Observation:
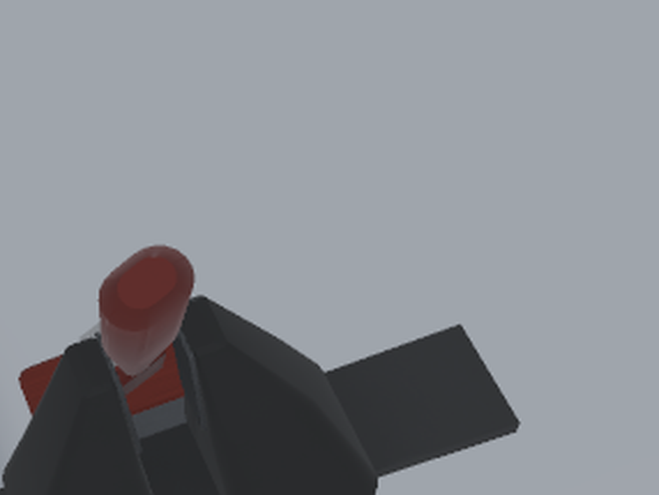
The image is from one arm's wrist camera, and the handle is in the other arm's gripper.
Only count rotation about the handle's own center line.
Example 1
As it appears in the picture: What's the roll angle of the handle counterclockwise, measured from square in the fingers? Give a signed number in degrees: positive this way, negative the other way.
18.1
